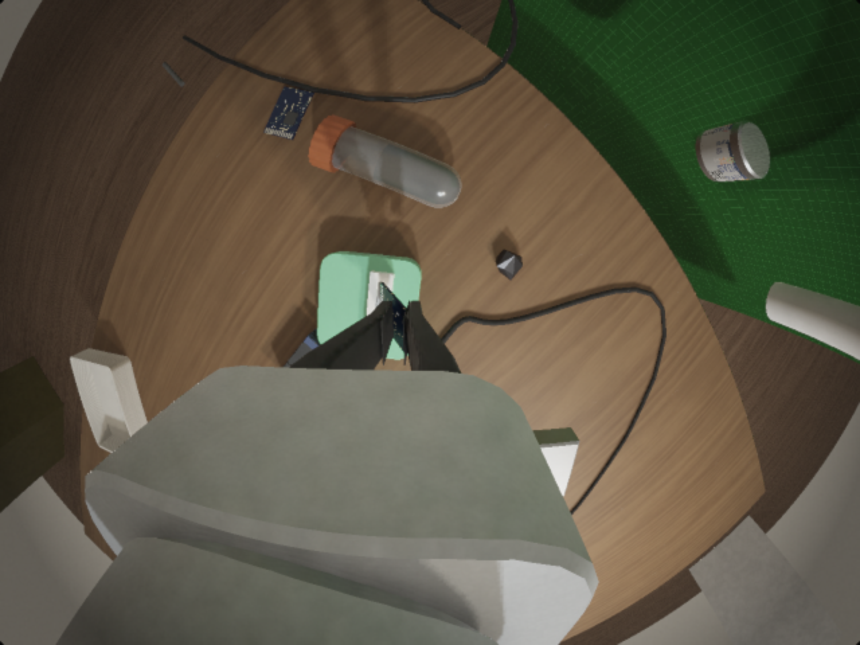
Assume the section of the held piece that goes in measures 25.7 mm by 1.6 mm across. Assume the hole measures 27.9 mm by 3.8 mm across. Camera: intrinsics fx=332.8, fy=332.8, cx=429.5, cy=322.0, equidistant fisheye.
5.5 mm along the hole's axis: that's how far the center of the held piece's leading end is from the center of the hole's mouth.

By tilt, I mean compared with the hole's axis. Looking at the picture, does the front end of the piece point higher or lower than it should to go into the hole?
higher
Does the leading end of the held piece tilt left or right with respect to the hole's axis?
left
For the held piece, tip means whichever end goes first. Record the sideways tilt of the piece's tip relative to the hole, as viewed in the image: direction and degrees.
Left, 27°
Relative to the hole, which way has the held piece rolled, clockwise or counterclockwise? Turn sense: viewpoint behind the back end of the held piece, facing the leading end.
counterclockwise
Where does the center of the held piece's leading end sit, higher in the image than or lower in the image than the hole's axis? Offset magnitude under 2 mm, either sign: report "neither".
higher
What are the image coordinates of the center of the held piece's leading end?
(381, 301)
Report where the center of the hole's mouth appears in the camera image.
(378, 304)
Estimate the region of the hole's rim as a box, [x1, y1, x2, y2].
[373, 281, 384, 326]
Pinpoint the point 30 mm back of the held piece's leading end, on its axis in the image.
(400, 325)
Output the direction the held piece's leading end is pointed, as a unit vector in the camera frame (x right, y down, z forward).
[-0.45, -0.47, 0.76]
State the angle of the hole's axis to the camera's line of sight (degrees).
15°
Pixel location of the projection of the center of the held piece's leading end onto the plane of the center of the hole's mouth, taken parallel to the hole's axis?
(383, 299)
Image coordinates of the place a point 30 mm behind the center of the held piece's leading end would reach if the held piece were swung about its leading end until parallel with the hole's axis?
(373, 314)
